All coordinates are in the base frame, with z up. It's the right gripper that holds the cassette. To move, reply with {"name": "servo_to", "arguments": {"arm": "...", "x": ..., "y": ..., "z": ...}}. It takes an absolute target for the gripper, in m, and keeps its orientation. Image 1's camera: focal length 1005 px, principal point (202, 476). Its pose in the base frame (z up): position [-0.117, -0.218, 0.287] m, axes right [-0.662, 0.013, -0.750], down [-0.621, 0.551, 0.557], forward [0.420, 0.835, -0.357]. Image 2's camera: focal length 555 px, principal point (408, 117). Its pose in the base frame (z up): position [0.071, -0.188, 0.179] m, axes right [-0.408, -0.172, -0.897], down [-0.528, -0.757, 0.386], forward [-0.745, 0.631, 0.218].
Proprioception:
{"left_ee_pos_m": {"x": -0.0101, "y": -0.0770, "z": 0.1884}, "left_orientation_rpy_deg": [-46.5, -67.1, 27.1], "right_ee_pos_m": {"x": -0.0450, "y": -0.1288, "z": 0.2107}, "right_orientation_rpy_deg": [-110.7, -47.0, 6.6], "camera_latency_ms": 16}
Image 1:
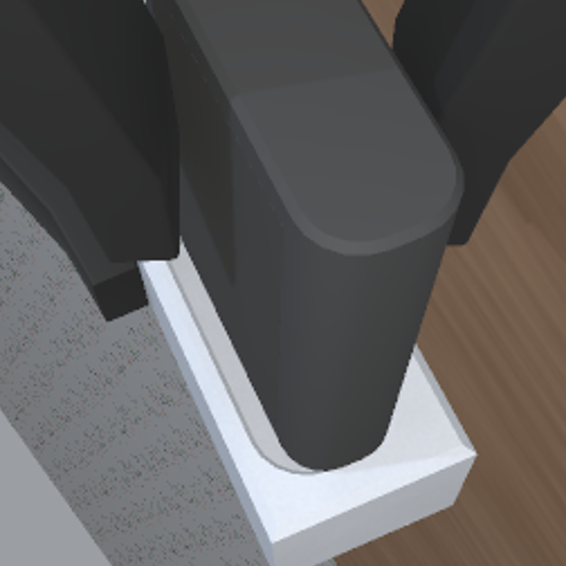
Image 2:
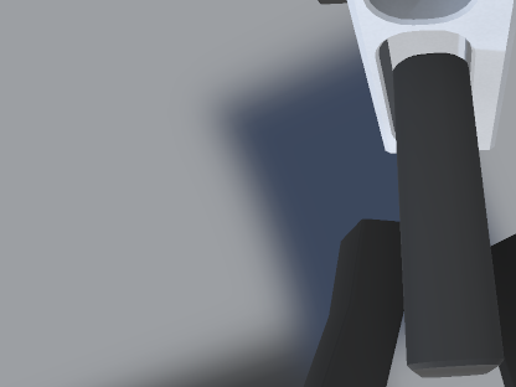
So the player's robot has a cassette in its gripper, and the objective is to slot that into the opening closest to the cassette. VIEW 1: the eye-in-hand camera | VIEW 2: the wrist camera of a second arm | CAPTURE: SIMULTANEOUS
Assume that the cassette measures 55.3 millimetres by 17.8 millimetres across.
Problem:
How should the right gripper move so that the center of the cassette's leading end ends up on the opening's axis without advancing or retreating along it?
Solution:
{"name": "servo_to", "arguments": {"arm": "right", "x": -0.0413, "y": -0.1293, "z": 0.2106}}
